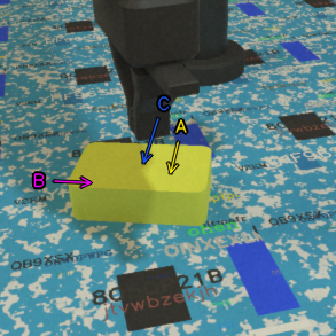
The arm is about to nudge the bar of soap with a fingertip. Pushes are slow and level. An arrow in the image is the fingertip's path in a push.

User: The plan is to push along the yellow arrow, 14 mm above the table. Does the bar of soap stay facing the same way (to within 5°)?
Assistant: No.

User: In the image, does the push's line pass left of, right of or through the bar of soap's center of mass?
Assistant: Right of it

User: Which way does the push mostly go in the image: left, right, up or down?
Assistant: down

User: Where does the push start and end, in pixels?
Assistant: From (178, 142) to (170, 172)
